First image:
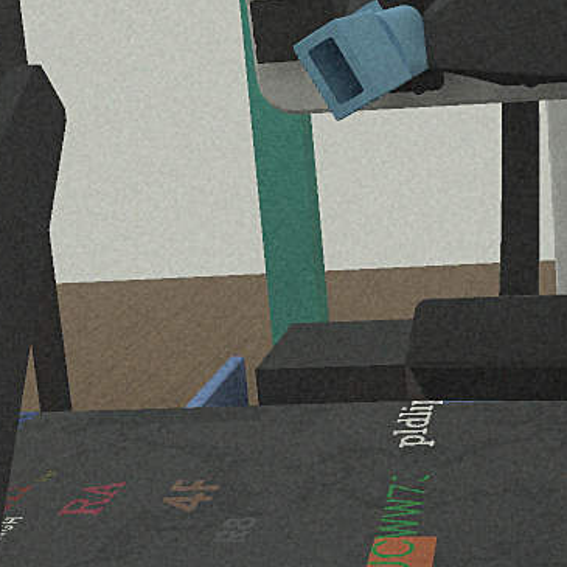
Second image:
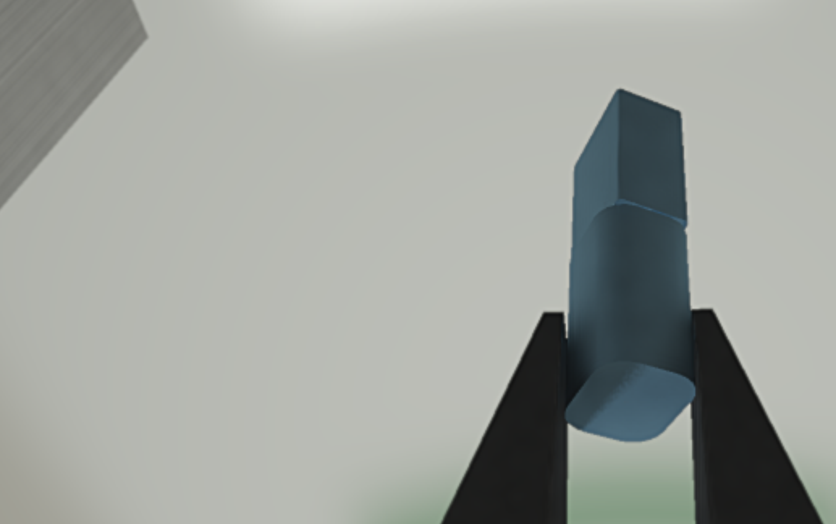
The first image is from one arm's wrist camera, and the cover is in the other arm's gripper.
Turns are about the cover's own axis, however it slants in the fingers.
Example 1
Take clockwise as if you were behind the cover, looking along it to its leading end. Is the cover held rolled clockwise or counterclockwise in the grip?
clockwise

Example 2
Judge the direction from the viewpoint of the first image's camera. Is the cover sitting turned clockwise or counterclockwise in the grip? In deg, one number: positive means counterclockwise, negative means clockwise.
26

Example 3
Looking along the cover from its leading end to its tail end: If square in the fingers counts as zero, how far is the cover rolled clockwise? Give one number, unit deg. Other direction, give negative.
-26

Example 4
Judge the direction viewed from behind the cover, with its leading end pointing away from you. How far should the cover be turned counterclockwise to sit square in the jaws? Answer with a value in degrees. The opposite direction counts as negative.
26
